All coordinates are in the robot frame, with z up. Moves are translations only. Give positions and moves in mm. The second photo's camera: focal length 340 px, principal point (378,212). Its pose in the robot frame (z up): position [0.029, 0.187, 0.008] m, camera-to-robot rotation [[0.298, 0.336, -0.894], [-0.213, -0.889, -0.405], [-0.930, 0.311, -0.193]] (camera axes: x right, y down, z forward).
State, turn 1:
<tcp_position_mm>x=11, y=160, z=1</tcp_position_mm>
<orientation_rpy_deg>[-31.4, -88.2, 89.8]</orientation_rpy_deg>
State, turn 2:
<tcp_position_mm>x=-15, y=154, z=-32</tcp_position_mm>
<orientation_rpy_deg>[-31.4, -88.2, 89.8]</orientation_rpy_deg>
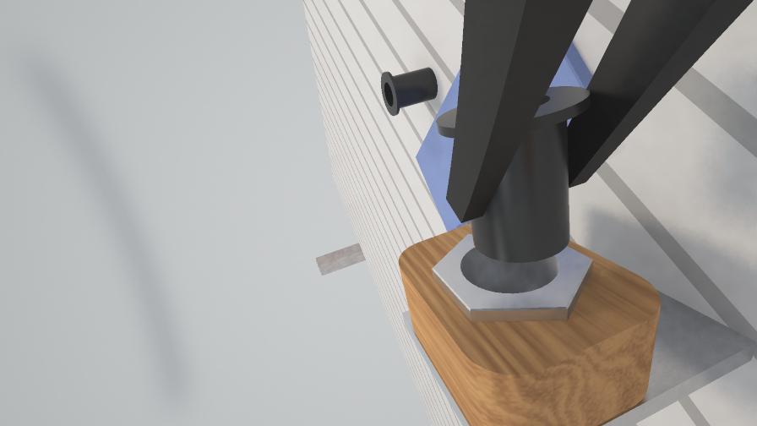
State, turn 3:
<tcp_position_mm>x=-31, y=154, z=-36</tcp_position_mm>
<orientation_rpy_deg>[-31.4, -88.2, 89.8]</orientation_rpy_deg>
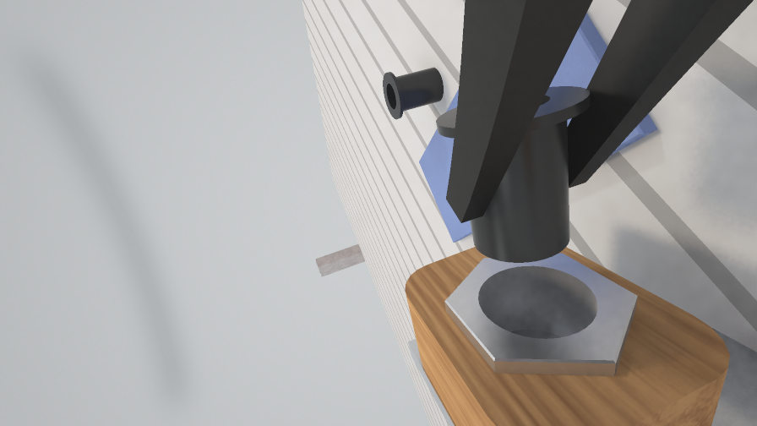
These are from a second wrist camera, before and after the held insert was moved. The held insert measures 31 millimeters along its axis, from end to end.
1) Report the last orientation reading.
[-31.4, -88.2, 89.8]
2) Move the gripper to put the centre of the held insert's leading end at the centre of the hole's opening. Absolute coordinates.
x=-27, y=138, z=-36
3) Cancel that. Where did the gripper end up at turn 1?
x=11, y=160, z=1
